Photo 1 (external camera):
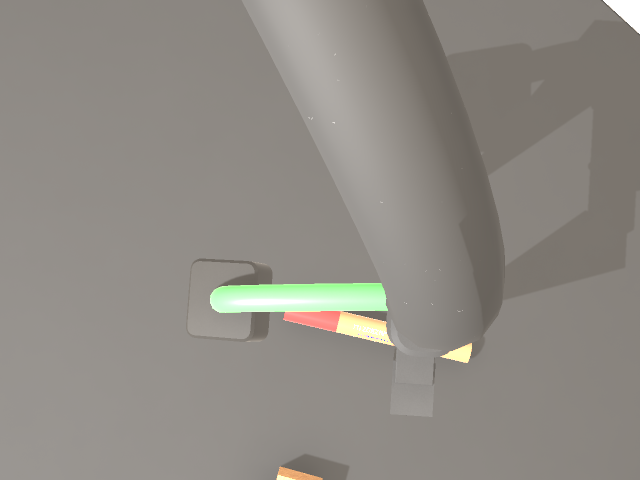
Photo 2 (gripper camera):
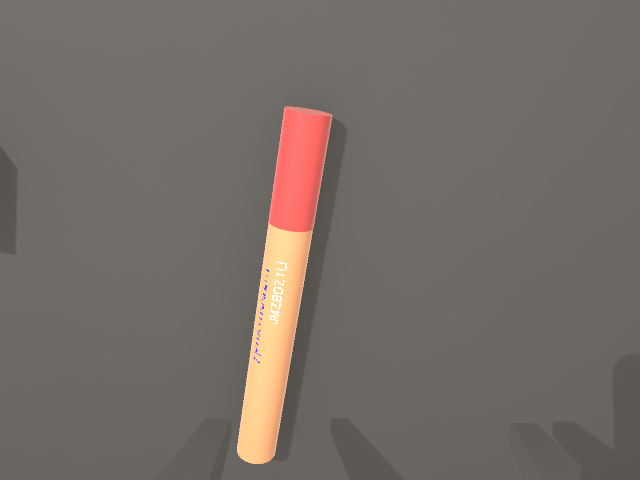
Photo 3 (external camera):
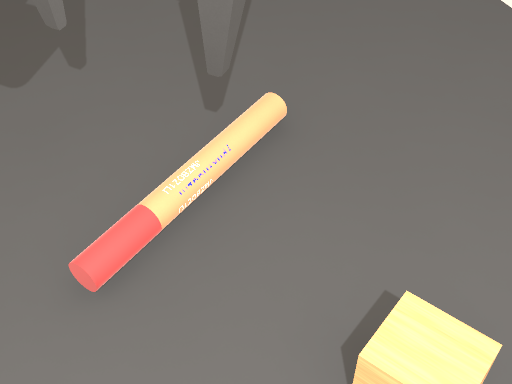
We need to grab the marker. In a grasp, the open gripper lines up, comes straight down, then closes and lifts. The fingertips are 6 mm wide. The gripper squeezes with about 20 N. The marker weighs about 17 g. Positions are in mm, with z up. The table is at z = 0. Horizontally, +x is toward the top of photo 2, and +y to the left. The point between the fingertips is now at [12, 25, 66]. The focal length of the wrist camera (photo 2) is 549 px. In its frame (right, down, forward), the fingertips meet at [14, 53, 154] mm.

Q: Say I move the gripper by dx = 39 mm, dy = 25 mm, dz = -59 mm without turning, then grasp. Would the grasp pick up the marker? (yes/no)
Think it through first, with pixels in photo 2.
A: Open fingertips: [187, 230] and [403, 231]
Their height above the table: 7 mm
Way in: clear.
The fingers overlap it by 9 mm from their tips.
Width at the pads: 16 mm
Once gripped, the pads press on it about 5° from head-on.
Weight: about 17 g
Center of mass: [279, 298], 28 mm horizontally from the middle of where it's gripped
The pads can hold that.
Answer: yes
